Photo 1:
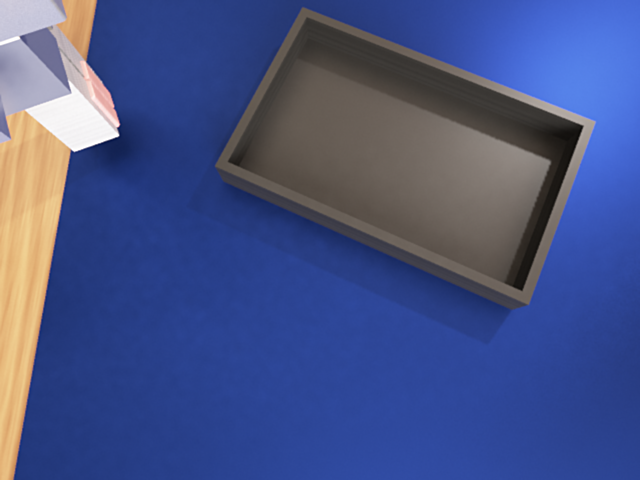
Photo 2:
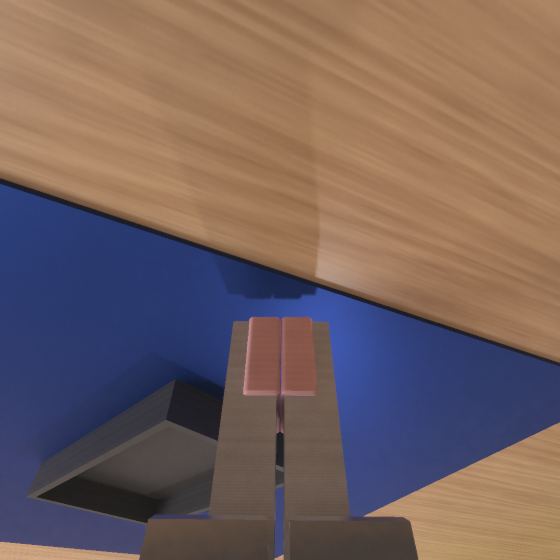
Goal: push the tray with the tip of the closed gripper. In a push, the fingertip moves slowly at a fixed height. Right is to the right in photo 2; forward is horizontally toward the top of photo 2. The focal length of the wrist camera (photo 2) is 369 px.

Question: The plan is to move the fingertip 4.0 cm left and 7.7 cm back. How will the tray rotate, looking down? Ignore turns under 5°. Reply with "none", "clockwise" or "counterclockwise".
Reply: none

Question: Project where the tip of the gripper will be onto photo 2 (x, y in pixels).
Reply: (193, 442)

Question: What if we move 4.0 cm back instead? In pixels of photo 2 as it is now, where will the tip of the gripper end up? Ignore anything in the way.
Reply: (281, 403)

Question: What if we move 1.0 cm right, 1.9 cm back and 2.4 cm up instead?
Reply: (312, 441)
